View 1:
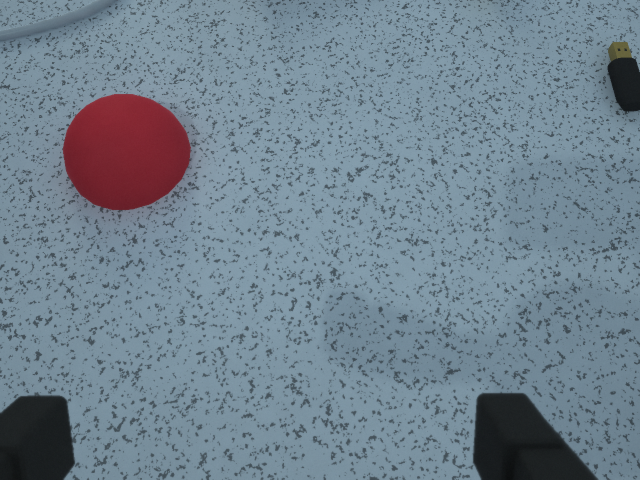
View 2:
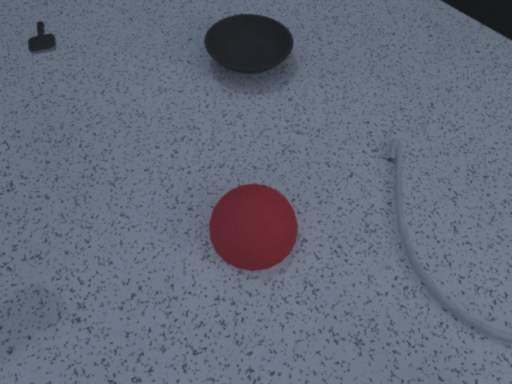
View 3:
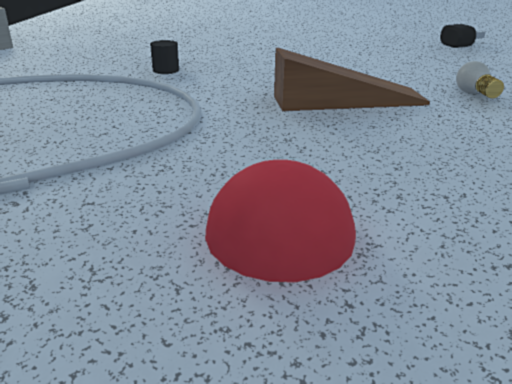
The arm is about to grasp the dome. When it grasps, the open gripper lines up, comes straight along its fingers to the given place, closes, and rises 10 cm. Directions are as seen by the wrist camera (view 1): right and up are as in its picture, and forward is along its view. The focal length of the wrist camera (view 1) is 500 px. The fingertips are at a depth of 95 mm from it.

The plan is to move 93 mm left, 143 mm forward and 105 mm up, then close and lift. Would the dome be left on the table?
Yes.

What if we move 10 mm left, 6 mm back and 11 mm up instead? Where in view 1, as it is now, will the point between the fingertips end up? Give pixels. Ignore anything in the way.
[211, 381]

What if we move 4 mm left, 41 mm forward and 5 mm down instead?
[272, 392]
